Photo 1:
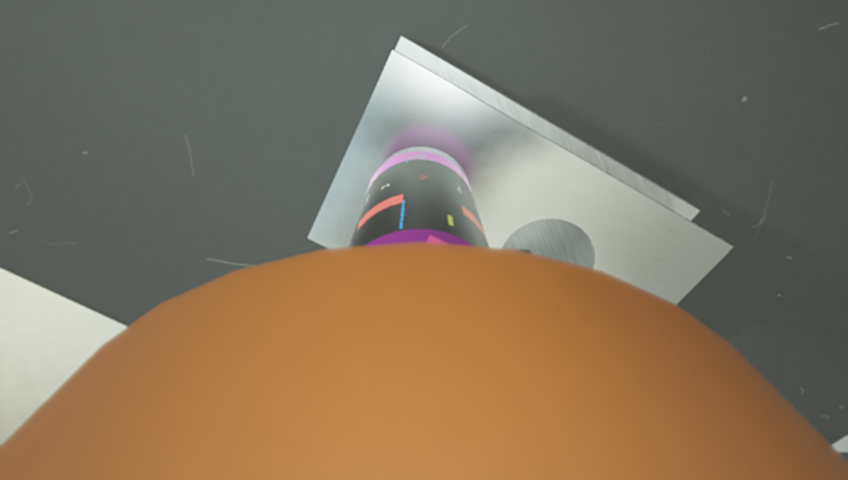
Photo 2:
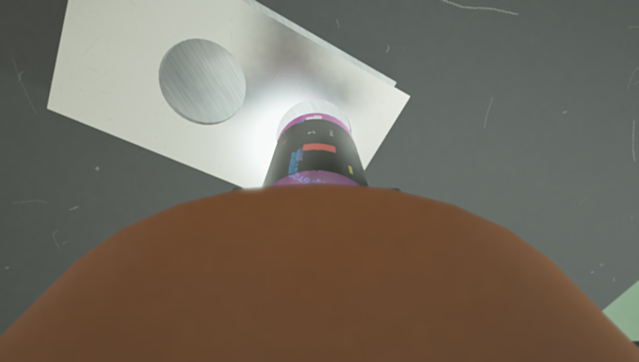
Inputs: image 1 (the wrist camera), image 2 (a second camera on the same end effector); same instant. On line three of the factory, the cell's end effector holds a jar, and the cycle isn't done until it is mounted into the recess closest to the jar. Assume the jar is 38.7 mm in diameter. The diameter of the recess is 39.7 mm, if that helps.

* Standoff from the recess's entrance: 12.5 mm
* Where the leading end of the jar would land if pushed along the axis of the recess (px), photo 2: x=313, y=142
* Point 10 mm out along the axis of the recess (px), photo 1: x=419, y=205
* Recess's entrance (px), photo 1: x=421, y=196
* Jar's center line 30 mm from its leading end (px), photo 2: x=315, y=176

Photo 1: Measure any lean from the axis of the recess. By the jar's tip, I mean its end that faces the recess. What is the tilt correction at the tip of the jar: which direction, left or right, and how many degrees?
Right, 5°
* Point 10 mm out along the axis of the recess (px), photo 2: x=315, y=143
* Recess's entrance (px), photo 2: x=314, y=137
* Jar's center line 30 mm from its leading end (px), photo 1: x=419, y=235
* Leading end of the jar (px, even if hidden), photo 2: x=315, y=150

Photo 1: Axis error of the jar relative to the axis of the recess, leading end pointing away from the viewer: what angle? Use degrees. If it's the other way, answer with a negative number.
1
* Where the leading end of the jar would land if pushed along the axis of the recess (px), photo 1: x=421, y=190
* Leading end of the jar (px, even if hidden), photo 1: x=419, y=201
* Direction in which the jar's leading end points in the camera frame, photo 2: [-0.01, -0.44, 0.90]

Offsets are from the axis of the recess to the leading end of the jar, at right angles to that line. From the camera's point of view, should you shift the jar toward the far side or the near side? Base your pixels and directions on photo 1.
The far side

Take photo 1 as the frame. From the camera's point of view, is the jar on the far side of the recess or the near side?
The near side
